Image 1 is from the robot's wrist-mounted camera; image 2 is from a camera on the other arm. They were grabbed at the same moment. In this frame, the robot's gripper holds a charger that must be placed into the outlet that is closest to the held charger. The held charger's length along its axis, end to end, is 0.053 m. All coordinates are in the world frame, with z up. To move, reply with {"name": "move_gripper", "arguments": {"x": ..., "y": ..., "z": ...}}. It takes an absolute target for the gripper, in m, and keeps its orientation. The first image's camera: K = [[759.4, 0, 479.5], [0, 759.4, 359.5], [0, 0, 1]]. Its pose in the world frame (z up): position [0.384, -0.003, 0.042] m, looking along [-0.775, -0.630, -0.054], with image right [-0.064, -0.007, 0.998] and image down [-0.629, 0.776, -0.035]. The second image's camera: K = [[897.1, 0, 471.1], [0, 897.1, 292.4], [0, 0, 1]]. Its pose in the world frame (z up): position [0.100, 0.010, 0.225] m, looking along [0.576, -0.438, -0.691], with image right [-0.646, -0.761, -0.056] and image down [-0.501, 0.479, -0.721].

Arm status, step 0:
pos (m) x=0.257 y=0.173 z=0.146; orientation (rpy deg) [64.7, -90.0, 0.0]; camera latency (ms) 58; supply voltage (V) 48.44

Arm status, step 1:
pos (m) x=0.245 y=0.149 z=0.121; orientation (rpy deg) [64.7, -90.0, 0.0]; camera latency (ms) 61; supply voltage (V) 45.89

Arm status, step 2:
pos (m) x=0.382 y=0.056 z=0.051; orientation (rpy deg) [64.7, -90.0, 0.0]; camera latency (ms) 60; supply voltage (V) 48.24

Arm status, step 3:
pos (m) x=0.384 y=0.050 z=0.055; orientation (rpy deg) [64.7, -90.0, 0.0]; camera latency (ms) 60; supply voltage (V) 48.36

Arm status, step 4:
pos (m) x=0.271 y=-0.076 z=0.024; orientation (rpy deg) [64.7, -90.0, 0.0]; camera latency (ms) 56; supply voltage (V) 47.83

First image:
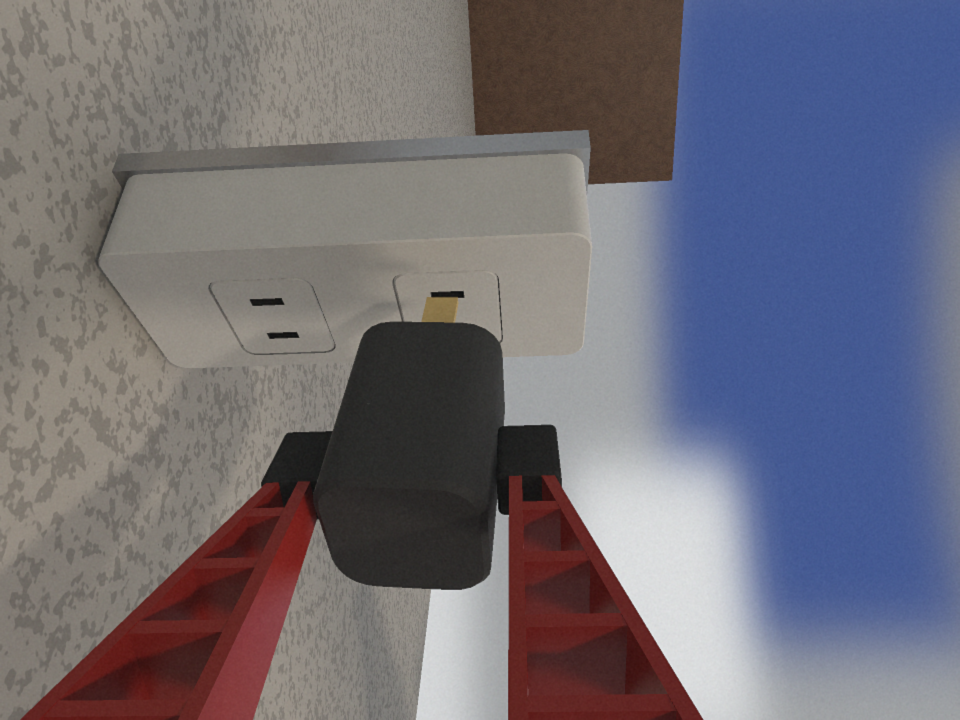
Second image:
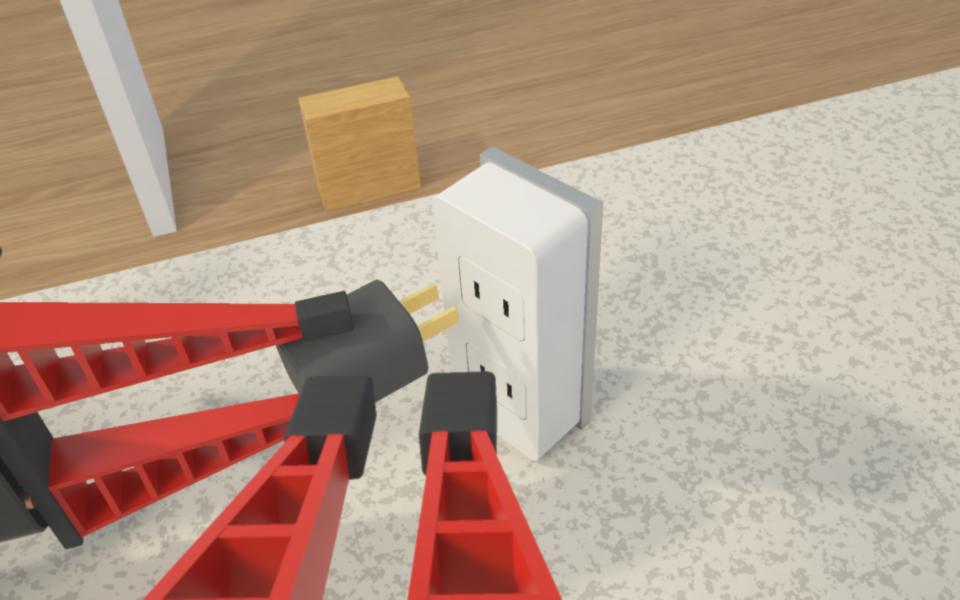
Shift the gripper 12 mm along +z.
{"name": "move_gripper", "arguments": {"x": 0.271, "y": -0.076, "z": 0.036}}
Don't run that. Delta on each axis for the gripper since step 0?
x=0.014 y=-0.249 z=-0.122
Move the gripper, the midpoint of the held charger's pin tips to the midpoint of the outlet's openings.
{"name": "move_gripper", "arguments": {"x": 0.262, "y": -0.087, "z": 0.024}}
